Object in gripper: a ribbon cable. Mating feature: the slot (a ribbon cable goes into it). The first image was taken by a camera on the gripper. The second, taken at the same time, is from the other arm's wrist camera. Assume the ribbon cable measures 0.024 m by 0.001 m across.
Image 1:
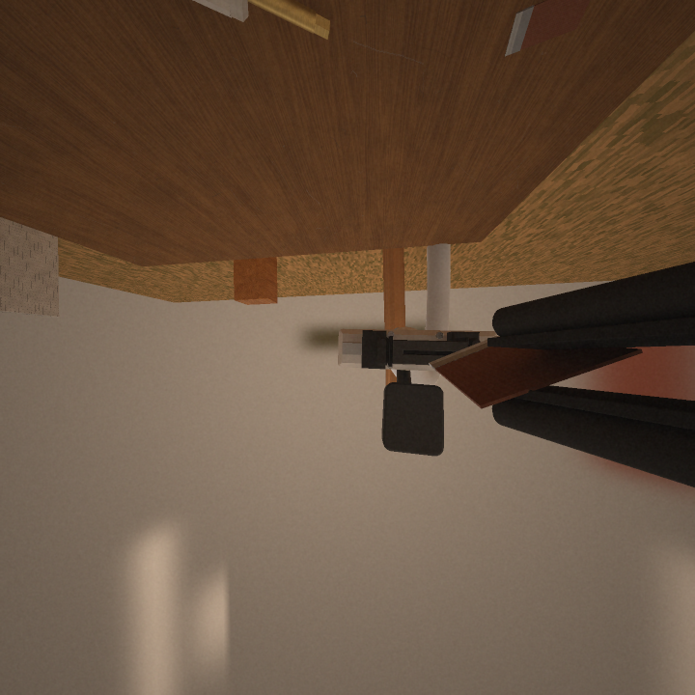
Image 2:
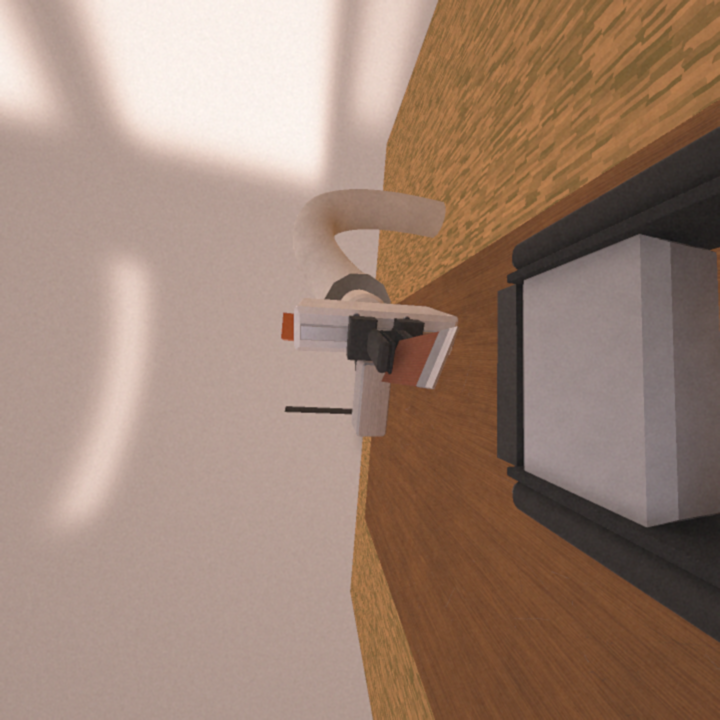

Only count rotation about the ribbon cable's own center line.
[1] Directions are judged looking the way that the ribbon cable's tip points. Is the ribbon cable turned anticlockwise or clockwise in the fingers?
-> anticlockwise

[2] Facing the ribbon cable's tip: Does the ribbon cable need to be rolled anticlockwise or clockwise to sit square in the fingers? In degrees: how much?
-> anticlockwise, 25 deg

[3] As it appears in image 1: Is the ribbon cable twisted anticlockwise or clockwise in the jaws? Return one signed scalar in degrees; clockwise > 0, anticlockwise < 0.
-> -25
